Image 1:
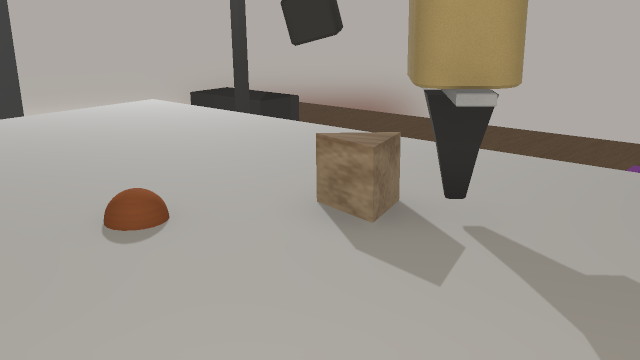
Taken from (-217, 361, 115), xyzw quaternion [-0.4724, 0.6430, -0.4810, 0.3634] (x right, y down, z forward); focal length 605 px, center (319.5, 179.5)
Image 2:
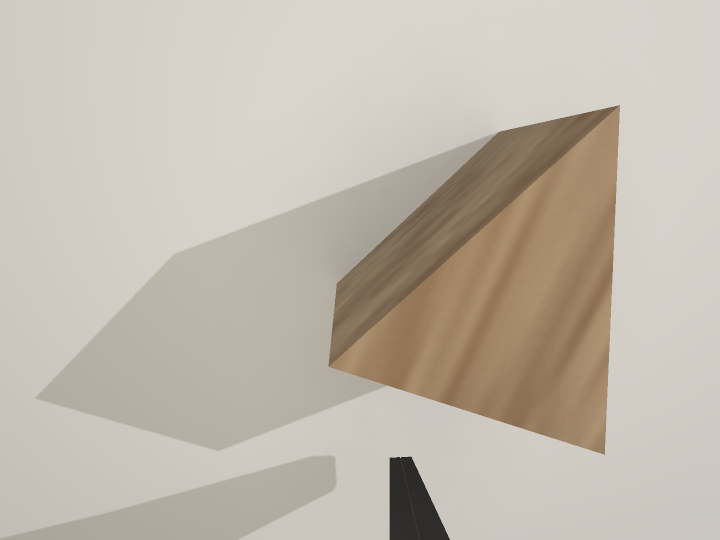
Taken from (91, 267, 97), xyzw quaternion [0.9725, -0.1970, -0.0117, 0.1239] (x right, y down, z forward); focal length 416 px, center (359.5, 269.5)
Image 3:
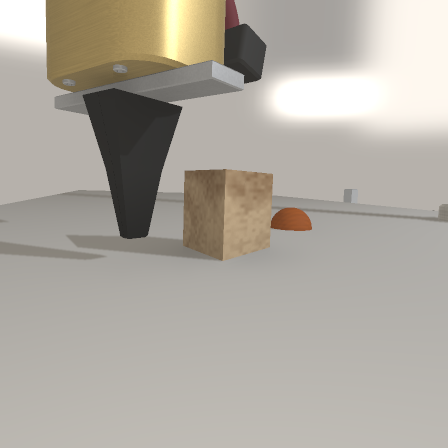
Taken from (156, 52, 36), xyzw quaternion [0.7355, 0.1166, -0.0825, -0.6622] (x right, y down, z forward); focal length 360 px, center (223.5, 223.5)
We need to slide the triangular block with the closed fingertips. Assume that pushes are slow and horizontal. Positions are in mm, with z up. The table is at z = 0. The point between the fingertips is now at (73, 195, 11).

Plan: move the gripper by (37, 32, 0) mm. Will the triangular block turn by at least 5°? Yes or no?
Yes

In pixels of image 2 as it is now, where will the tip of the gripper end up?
(502, 303)
